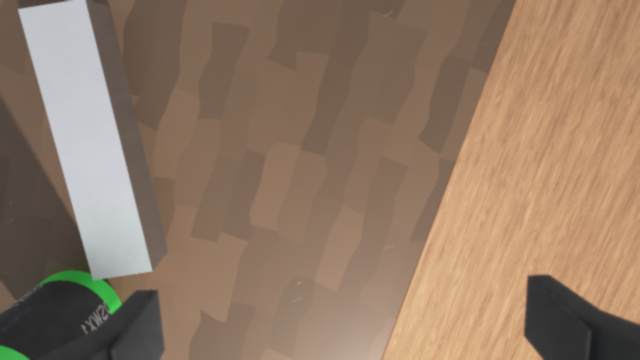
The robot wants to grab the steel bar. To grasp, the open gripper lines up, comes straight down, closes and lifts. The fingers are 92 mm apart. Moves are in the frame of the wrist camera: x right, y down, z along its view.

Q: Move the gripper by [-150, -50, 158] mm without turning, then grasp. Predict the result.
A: It's held firmly, and lifts cleanly.
